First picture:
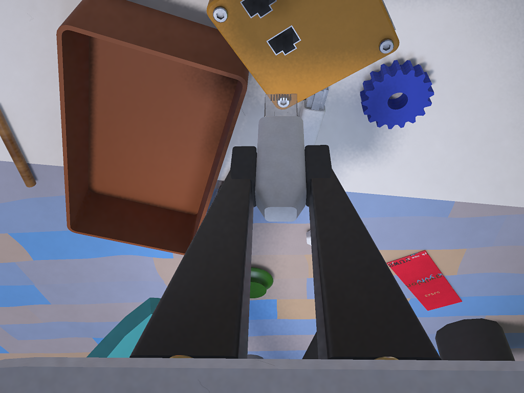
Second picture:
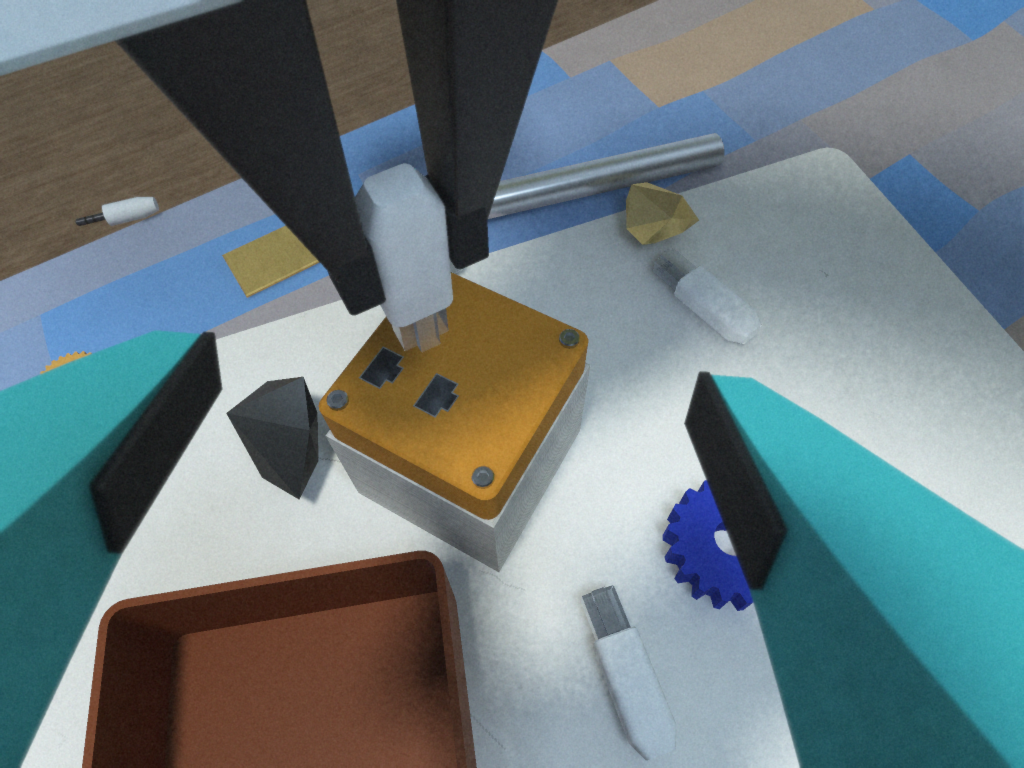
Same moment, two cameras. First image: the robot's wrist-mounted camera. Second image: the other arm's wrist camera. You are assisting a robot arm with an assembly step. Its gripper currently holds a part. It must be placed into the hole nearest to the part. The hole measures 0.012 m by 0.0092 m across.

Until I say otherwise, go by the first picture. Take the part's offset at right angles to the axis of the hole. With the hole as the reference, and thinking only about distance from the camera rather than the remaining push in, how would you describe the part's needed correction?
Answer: Closer to the camera
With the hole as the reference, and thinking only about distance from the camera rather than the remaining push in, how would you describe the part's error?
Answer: Further from the camera than the target
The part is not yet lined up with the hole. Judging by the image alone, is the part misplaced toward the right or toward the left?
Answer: Toward the left
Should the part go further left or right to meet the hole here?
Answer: right
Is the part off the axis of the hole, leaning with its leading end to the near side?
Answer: Yes
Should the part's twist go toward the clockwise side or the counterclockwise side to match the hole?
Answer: counterclockwise
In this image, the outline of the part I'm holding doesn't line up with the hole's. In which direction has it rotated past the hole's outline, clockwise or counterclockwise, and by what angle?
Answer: Clockwise, 31°.
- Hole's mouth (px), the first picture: (283, 40)
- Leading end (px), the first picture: (281, 100)
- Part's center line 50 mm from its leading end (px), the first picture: (280, 208)
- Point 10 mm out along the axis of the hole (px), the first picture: (283, 51)
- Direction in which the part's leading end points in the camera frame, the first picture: [0.03, -0.78, 0.62]
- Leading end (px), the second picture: (421, 330)
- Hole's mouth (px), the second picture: (436, 394)
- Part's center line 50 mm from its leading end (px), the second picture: (395, 192)
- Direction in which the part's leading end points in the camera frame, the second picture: [-0.03, 0.42, 0.91]
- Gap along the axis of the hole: 39.9 mm
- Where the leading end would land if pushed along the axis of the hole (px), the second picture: (438, 407)
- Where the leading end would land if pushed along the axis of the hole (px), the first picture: (281, 49)
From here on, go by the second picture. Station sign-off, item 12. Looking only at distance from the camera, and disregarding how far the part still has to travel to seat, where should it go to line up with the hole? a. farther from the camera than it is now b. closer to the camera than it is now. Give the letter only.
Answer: a
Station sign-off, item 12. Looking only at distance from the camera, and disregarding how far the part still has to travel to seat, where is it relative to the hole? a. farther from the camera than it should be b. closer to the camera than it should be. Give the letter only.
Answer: b
